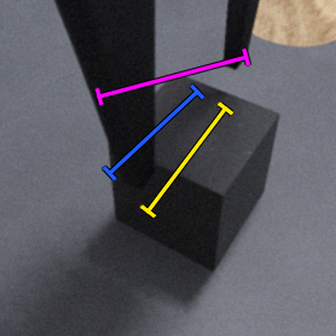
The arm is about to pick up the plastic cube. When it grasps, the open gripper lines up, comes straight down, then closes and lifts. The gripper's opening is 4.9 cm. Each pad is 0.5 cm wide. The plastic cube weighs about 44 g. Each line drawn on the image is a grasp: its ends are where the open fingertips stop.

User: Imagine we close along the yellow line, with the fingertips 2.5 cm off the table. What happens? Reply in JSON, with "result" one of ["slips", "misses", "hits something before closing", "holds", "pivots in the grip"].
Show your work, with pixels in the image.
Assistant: Open fingertips: (148, 211) and (225, 108)
Way in: clear.
The fingers overlap it by 1.2 cm from their tips.
Width at the pads: 3.6 cm
Once gripped, the pads press on it head-on.
Weight: about 44 g
Center of mass: (194, 168), 0.1 cm horizontally from the middle of where it's gripped
The pads can hold that.
Answer: {"result": "holds"}
